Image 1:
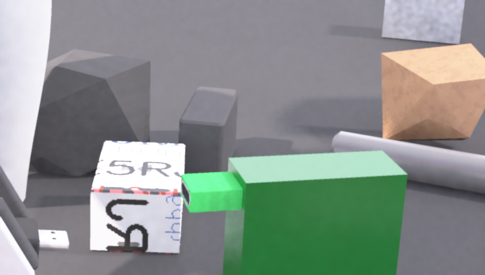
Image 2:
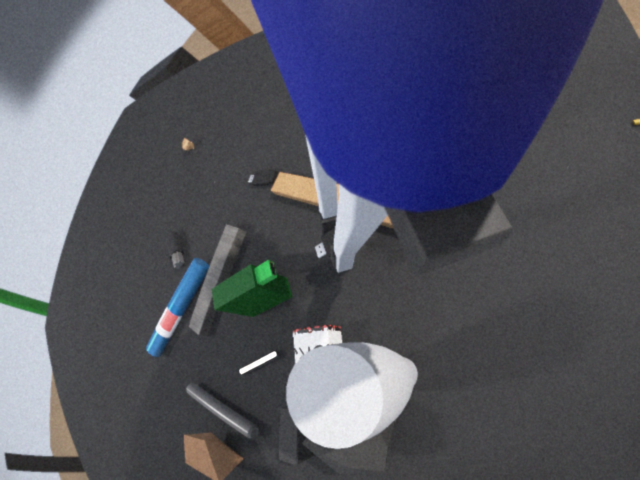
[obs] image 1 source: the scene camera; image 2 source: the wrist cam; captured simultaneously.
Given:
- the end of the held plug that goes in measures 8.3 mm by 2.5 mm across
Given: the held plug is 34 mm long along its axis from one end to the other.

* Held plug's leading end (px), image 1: (67, 241)
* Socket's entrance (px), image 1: (185, 193)
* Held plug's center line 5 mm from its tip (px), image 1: (45, 240)
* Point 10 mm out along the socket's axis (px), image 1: (144, 195)
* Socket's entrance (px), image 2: (272, 268)
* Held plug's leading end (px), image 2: (317, 252)
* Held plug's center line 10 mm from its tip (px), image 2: (329, 244)
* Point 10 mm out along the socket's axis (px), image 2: (284, 261)
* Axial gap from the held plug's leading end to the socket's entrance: 28 mm
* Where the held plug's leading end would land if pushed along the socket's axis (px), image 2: (282, 272)
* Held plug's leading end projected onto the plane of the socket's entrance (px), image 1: (184, 233)
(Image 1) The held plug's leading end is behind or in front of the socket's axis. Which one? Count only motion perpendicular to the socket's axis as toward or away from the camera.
Behind
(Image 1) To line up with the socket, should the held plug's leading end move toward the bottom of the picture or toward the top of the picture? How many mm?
Up, 10 mm
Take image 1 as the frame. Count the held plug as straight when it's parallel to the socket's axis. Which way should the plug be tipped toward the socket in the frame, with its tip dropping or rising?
rising
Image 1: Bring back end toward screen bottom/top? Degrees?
Toward screen bottom, 7°
